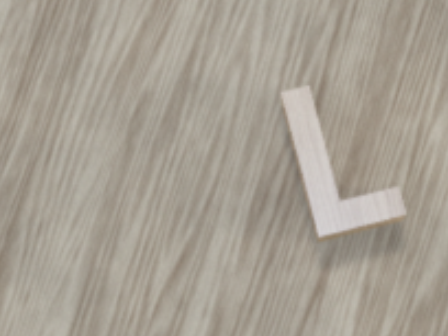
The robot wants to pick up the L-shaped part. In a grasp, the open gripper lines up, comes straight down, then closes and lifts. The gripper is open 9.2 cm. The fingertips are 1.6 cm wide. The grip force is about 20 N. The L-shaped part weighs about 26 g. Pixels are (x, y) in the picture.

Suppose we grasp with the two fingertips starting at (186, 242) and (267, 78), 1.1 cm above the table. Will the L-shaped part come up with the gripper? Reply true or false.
false
